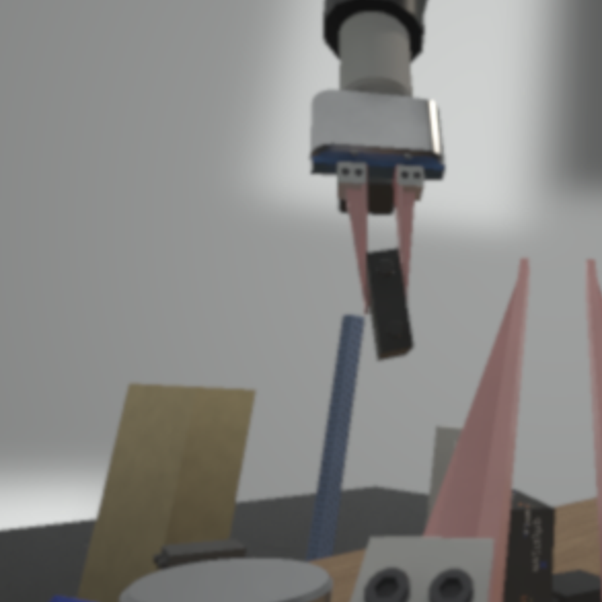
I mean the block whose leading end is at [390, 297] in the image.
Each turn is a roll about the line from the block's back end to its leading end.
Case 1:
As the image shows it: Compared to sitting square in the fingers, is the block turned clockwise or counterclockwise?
counterclockwise
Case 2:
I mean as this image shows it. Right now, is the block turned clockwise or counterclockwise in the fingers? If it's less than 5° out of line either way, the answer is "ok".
counterclockwise
